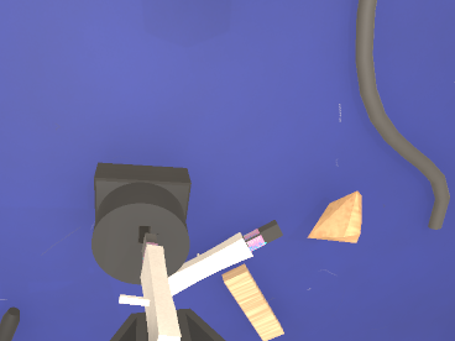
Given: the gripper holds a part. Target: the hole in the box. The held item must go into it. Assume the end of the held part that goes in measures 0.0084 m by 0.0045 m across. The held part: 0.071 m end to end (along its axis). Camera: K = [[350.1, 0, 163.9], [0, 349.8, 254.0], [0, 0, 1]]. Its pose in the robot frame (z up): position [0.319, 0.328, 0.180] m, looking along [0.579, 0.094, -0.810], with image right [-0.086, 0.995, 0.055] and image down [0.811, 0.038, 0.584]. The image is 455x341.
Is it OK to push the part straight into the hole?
No. Swing the part's rear end 2.5° to the left and 10.3° further from the camera, pivoting on its tip. Twist it 7.1° anticlockwise, as seen from its rear end. Shift the part 1.7 mm to the left and 2.3 mm nearer to the camera. Then guide it straight in.

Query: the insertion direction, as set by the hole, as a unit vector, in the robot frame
[0.00, 0.00, -1.00]

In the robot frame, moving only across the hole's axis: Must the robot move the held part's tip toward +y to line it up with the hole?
No

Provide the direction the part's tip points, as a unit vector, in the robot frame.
[0.18, -0.03, -0.98]
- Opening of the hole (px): (144, 235)
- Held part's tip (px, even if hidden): (148, 242)
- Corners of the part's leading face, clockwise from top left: (145, 232), (155, 234), (151, 251), (142, 250)
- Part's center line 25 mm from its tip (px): (152, 269)
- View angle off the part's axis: 23.6°
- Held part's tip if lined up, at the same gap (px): (144, 237)
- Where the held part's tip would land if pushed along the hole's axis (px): (148, 239)
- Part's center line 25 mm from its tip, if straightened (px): (149, 280)
